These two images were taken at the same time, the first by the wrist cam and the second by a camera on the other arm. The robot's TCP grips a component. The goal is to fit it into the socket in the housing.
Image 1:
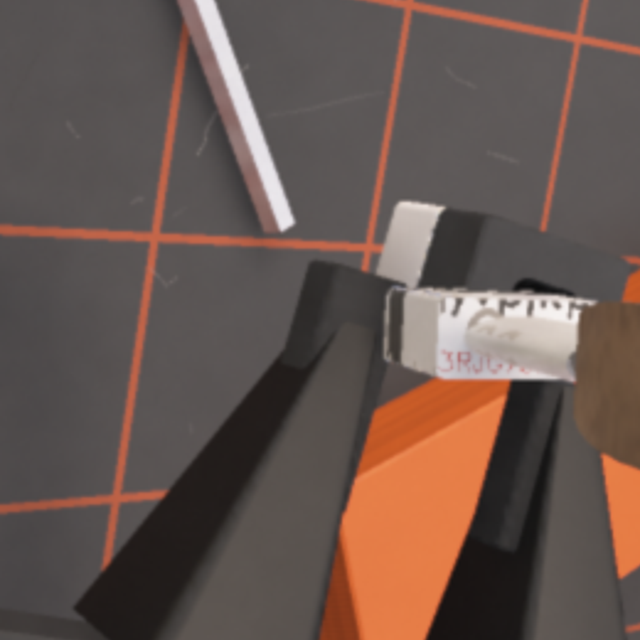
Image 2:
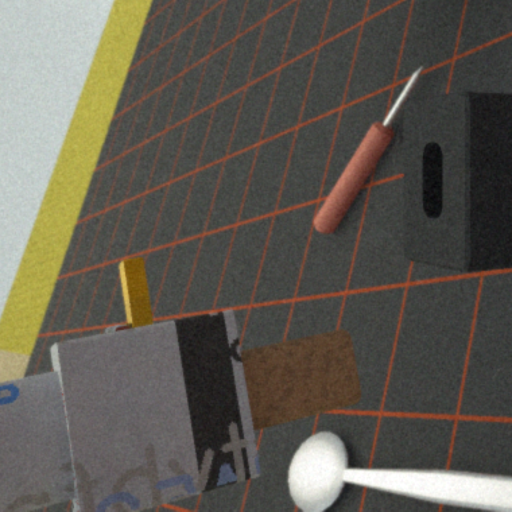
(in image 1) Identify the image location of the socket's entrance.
(543, 305)
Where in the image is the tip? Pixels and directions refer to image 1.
(427, 317)
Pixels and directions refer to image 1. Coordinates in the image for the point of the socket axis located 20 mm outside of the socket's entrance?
(638, 327)
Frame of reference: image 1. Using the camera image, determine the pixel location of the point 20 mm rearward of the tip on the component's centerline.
(502, 334)
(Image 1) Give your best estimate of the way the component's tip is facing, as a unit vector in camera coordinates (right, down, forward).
[-0.50, -0.09, 0.86]
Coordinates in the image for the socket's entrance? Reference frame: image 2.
(432, 180)
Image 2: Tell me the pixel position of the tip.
(349, 365)
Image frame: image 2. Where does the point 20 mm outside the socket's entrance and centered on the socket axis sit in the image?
(248, 184)
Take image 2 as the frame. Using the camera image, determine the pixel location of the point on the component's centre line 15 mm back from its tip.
(191, 404)
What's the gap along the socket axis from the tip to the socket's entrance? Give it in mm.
11.5 mm
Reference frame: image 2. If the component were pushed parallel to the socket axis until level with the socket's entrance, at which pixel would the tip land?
(453, 351)
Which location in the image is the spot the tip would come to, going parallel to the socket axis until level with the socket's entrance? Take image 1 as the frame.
(380, 304)
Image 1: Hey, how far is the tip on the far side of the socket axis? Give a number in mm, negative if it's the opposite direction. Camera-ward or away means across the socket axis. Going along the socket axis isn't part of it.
-18.2
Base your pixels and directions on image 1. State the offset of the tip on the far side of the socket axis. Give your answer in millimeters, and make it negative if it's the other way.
-18.2
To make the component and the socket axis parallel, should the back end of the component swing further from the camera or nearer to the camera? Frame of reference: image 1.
further
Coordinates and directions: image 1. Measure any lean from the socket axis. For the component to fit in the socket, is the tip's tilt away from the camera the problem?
Yes
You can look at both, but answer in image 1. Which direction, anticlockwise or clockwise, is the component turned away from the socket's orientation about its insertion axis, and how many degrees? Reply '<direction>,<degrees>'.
anticlockwise,14.0
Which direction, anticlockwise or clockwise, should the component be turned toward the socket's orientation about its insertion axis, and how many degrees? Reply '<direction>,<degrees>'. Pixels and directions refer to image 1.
clockwise,14.0
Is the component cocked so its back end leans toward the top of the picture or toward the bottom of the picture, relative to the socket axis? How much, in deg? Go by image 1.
up, 1.0 degrees
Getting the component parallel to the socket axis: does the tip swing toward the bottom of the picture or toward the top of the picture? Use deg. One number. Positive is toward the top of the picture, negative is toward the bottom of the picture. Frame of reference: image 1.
1.0
